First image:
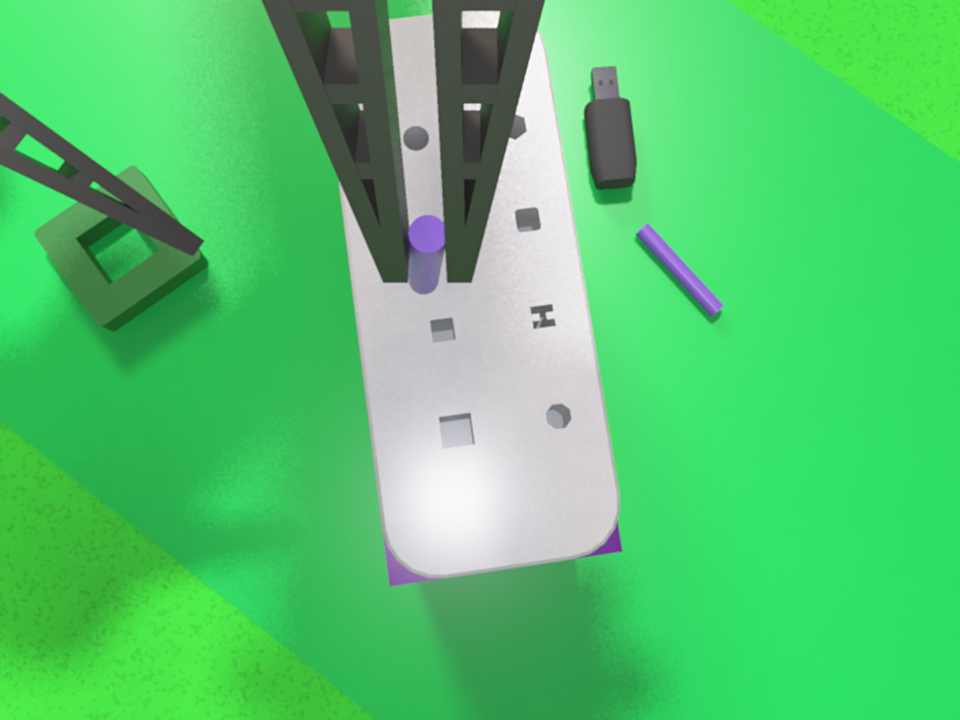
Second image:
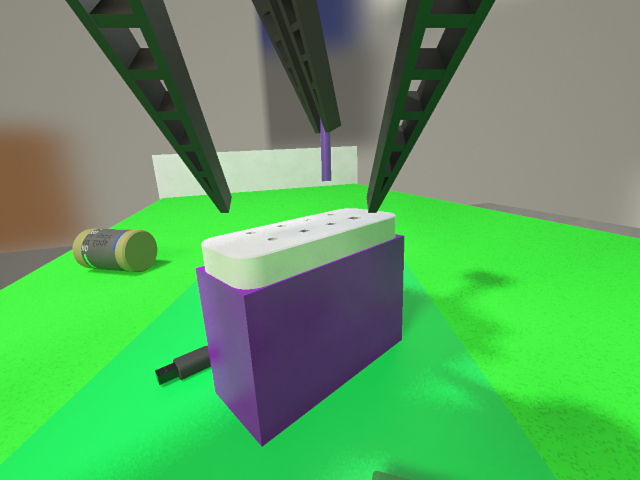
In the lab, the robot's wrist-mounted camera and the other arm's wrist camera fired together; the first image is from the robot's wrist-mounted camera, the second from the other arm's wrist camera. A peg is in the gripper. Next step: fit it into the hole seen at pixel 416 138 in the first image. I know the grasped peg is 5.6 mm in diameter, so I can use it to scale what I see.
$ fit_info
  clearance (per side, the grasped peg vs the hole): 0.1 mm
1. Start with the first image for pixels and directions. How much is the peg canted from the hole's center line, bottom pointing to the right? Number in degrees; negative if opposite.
-2

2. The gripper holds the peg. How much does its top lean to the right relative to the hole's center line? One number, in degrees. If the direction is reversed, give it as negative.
2

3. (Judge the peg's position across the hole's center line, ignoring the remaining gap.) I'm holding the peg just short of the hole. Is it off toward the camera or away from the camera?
It's off toward the camera.

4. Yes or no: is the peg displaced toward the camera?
Yes

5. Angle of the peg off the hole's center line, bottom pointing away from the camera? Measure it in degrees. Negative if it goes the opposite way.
4

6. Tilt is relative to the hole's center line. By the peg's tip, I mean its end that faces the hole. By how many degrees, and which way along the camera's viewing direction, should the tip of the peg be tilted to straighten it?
4° toward the camera

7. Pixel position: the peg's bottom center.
(423, 279)

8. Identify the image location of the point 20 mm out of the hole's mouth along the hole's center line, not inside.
(411, 98)

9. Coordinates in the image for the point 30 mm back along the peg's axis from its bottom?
(427, 243)

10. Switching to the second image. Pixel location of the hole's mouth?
(272, 239)

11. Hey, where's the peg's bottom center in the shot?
(326, 181)

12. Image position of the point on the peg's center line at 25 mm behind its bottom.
(325, 135)

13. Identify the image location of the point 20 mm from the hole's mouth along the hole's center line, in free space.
(269, 200)

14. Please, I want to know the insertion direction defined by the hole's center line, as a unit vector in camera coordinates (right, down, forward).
[0.05, 0.96, 0.26]

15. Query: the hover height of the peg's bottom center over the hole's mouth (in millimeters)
26.4 mm

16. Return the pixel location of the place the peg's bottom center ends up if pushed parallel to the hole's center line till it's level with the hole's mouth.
(328, 226)

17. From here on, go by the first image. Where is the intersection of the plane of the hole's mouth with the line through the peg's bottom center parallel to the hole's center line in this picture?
(427, 309)
